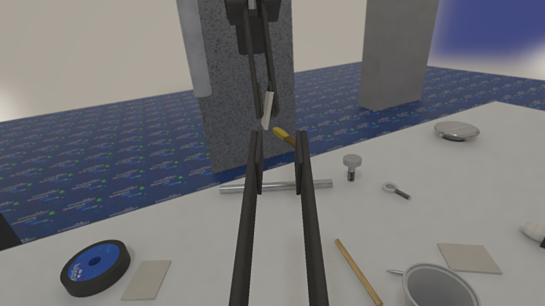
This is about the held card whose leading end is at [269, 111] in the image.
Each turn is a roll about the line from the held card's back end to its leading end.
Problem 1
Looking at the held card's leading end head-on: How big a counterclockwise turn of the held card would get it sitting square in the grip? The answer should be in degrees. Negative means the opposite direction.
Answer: 15

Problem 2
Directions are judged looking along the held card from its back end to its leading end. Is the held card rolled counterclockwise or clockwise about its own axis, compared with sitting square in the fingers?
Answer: counterclockwise

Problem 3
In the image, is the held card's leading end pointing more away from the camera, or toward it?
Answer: toward
